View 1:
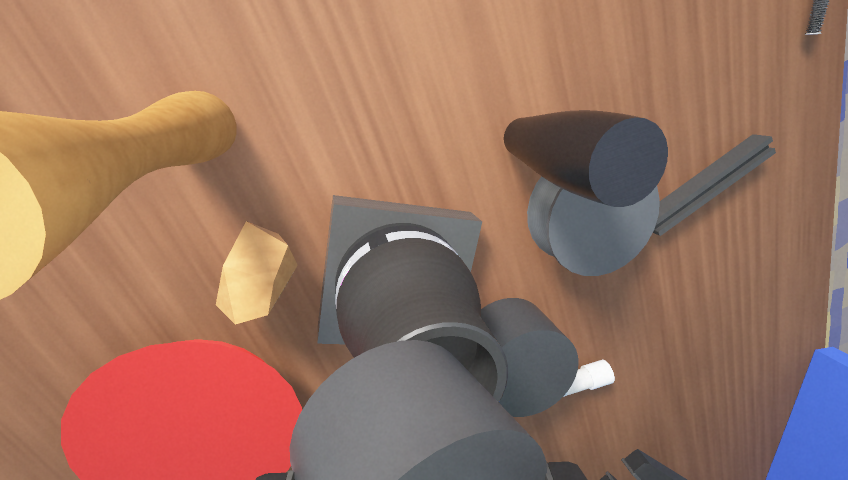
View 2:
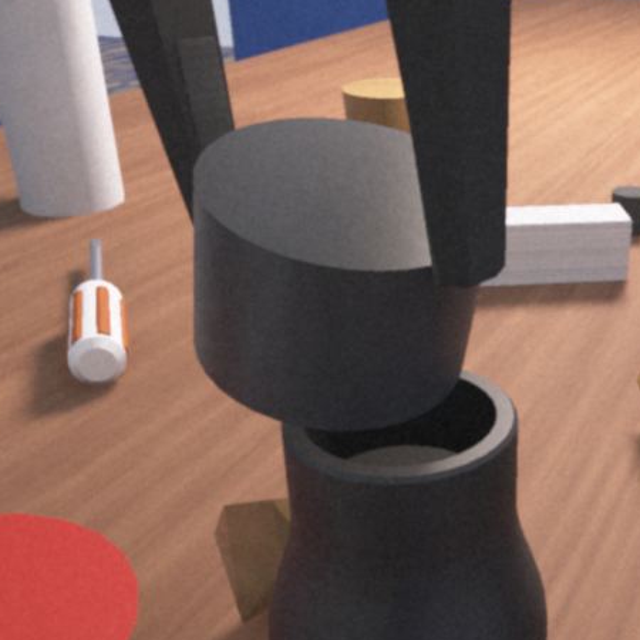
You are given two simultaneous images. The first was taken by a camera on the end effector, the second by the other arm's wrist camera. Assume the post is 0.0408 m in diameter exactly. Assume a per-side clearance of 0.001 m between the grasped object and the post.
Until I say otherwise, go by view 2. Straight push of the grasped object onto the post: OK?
No. Tilt the grasped object's back end 9° to the left and 12° further from the camera, pivoting on its leading end. Shift the grasped object 11 mm to the right and 12 mm nearer to the camera. Then guide it straight on.
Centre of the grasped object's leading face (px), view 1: (386, 423)
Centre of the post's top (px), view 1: (440, 388)
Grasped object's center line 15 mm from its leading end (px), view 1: (413, 469)
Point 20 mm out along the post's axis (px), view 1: (463, 444)
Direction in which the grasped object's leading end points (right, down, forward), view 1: [-0.47, -0.32, 0.82]
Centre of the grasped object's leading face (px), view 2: (332, 340)
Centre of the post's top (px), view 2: (400, 413)
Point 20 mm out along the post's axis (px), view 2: (396, 307)
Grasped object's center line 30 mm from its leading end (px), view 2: (348, 192)
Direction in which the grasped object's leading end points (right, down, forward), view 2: [-0.19, 0.76, 0.62]
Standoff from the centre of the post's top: 9 mm
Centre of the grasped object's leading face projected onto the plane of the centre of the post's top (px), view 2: (335, 384)
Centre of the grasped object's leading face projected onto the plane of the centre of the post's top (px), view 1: (381, 399)
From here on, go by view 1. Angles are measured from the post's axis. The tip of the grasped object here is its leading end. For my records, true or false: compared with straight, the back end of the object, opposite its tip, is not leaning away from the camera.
False
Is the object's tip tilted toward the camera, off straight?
Yes.
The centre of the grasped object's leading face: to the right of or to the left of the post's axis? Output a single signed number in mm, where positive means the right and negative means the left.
-16
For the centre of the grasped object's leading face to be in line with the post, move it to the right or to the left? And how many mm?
Right, 16 mm
